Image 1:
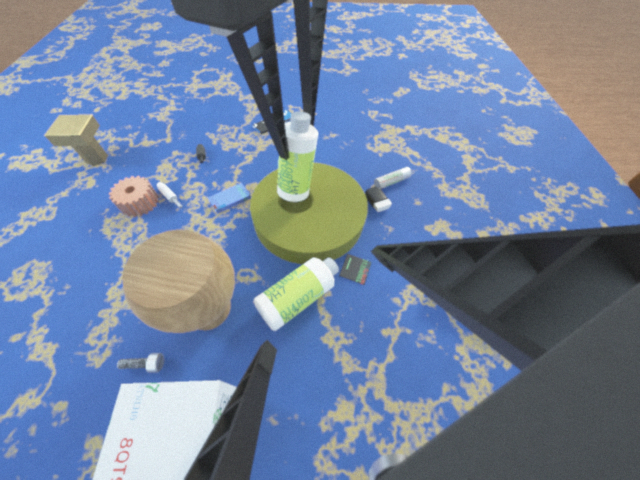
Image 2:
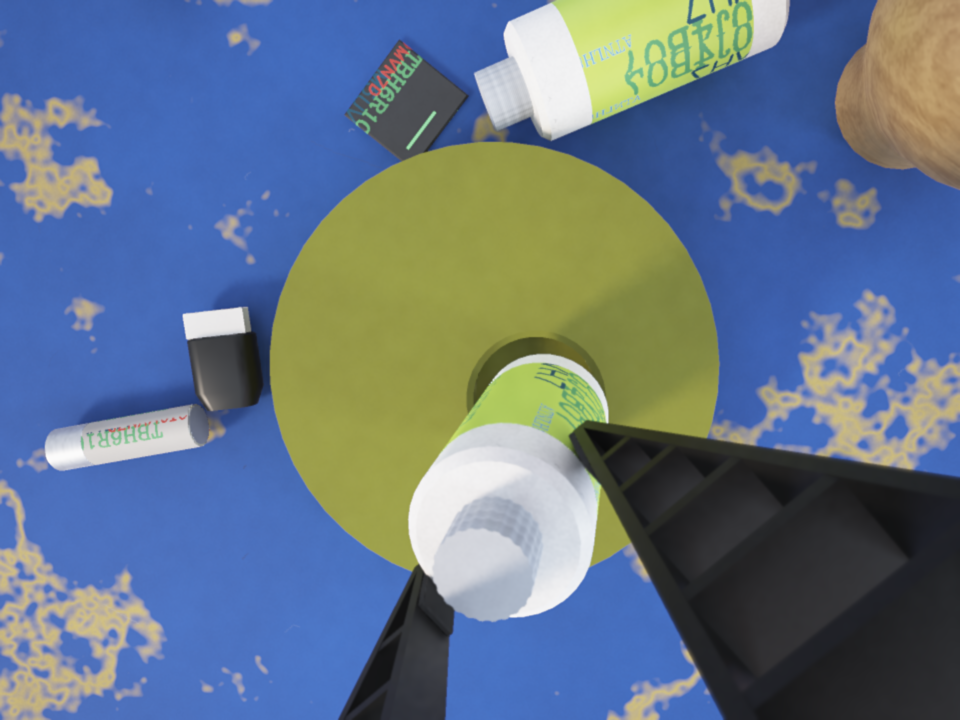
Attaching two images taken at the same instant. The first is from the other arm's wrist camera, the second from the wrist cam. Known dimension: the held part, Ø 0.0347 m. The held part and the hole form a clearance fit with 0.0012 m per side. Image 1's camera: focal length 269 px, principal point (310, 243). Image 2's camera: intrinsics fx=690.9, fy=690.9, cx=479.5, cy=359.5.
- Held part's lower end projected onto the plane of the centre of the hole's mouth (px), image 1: (293, 198)
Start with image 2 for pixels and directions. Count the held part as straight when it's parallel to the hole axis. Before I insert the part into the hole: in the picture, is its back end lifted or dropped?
Dropped
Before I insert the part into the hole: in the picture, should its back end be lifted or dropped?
Lifted
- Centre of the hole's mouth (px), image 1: (295, 199)
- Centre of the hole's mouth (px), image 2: (535, 400)
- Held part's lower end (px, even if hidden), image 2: (545, 412)
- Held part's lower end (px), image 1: (292, 192)
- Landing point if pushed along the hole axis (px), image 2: (544, 405)
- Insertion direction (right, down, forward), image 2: [0.06, -0.12, 0.99]
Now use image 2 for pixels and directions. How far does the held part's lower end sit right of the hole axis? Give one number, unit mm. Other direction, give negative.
2.6
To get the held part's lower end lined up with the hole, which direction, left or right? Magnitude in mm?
Left, 2.6 mm
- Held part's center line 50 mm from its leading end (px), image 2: (516, 488)
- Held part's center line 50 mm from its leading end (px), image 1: (297, 151)
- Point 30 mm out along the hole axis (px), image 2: (538, 420)
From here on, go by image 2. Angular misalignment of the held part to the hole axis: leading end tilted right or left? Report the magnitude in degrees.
Right, 9°
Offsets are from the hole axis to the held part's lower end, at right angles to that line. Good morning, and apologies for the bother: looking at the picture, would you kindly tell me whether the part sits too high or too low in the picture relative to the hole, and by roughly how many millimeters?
Too low, by 1.7 mm
